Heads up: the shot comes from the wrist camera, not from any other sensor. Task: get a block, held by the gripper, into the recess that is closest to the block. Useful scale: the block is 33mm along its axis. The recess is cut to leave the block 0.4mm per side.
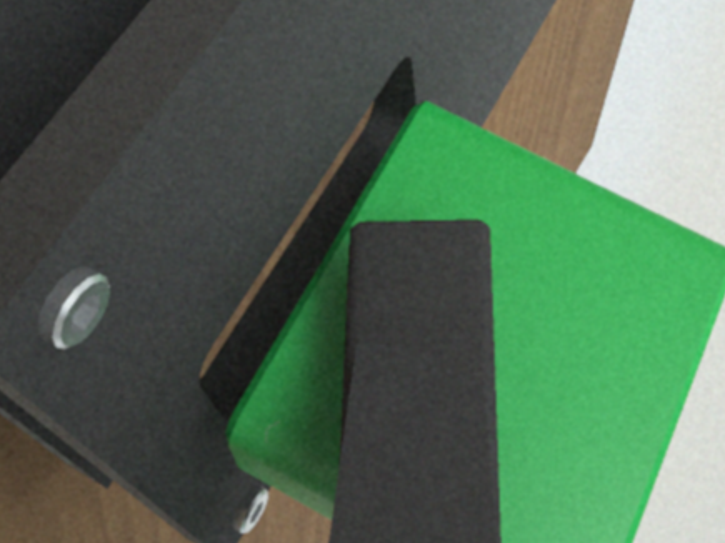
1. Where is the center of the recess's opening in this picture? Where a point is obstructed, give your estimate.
[322, 234]

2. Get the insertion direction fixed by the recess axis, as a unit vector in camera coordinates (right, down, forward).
[-0.88, -0.38, 0.29]

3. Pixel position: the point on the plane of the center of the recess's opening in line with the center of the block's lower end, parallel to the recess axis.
[304, 262]

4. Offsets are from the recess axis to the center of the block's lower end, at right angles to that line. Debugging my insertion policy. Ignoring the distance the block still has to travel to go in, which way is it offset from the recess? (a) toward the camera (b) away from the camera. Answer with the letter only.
a

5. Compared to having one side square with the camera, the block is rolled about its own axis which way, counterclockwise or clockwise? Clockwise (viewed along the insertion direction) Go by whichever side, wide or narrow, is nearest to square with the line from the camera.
Clockwise

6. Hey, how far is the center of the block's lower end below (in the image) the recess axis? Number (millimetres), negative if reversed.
3.1

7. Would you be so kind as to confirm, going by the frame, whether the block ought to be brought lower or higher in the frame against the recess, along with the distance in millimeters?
Higher, 3.1 mm

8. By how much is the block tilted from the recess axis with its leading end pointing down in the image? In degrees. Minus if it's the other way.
-1

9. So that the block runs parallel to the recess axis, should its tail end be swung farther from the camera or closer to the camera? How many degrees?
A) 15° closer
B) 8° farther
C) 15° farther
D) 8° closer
D

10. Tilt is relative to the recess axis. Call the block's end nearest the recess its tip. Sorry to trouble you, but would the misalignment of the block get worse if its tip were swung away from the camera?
No

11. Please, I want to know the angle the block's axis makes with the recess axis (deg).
8°
